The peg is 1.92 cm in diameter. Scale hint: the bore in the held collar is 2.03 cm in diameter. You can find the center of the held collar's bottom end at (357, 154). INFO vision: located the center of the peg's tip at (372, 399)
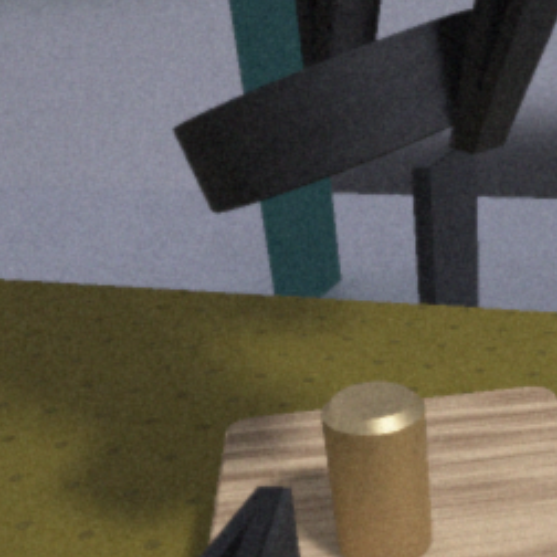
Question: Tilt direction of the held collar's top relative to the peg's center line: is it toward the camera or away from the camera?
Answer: Away
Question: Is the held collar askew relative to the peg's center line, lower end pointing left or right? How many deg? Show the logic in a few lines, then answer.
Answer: Lower end at (357, 154)
10 mm back along its center line: (331, 87)
If it were straight, that would be at (350, 83)
The difference has a component of 19.8 px left
At about 6.75 px/mm, that's 19.8 / 6.75 = 2.9 mm
Its top leans asin(2.9 / 10) = 17° that way, so its lower end points right
=> Right, 17°
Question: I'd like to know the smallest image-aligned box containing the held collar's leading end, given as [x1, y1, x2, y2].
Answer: [212, 97, 503, 213]
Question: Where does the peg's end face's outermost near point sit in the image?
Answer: (374, 419)
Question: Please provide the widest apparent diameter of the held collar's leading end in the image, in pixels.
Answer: 313 px
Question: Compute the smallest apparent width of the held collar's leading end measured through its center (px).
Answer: 19 px
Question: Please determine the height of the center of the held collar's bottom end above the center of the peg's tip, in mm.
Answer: 42.6 mm
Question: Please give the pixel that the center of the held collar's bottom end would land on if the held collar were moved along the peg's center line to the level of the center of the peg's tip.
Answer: (379, 399)
